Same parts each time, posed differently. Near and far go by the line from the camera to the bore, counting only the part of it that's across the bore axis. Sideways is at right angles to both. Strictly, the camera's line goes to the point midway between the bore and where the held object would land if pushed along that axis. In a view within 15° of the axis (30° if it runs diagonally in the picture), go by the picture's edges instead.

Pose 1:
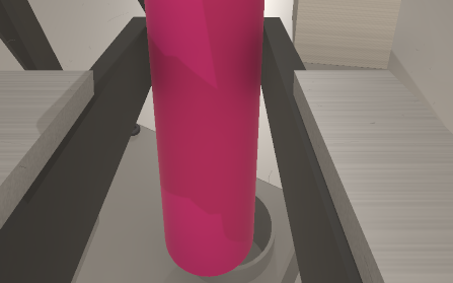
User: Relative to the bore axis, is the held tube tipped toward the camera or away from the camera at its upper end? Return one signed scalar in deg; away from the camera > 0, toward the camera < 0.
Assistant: 0
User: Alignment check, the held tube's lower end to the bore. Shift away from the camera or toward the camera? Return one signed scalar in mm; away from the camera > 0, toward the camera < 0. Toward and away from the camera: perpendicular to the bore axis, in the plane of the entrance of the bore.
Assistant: 3

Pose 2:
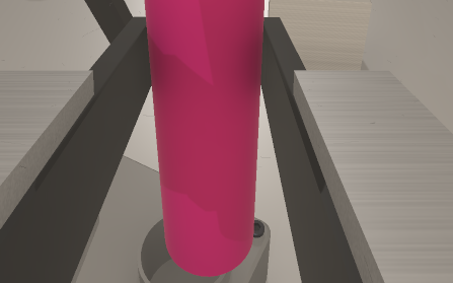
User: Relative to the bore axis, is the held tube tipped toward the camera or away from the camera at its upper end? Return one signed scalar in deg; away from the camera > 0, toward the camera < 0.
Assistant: 0

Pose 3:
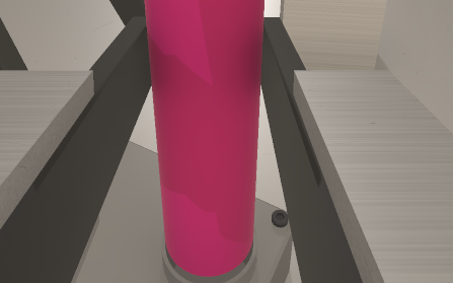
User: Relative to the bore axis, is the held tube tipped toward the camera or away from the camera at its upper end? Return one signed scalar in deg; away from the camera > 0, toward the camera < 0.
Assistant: 0
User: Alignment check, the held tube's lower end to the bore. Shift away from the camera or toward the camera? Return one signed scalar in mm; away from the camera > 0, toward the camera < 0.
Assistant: 0

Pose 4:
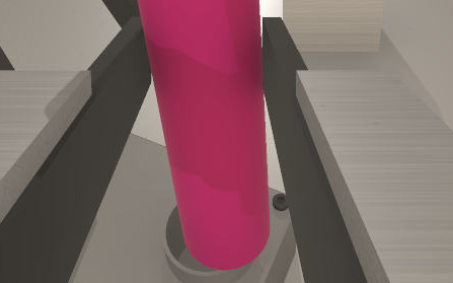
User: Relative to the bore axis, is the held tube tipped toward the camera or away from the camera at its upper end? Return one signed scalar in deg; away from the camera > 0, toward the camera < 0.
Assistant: 0
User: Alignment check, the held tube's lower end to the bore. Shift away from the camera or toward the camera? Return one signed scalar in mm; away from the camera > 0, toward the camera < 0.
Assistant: 1

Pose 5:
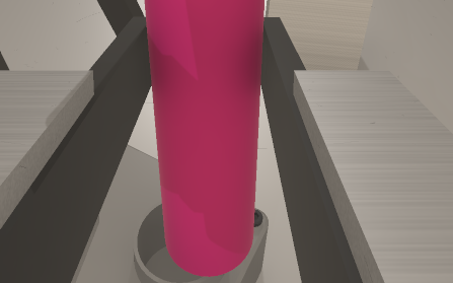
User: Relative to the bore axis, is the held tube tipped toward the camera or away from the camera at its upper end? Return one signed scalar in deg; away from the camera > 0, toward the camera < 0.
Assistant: 1
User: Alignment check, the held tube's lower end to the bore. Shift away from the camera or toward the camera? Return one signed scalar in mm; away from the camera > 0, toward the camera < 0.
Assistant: 0

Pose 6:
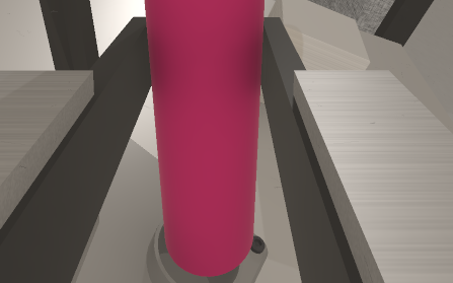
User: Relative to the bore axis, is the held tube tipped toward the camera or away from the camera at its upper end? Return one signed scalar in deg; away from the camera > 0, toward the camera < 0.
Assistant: -12
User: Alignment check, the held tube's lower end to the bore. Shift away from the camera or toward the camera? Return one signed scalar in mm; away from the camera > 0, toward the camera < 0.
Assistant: 0

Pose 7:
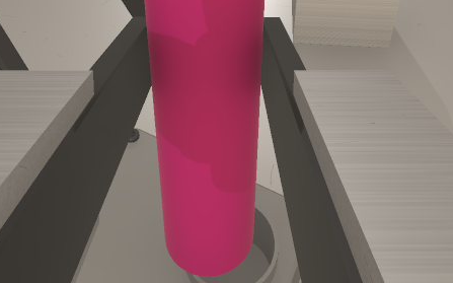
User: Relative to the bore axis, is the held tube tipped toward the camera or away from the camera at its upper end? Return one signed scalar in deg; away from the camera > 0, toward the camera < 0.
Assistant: 7
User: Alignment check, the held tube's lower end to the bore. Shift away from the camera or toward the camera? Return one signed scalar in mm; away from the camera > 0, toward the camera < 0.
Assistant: -1

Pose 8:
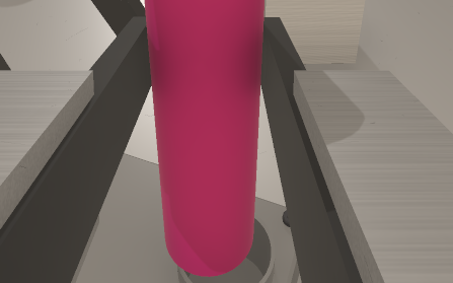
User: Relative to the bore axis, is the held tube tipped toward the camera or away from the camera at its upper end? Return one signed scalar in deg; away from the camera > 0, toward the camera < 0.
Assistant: 1
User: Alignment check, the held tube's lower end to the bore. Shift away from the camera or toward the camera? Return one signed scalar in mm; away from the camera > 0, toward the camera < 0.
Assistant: -4
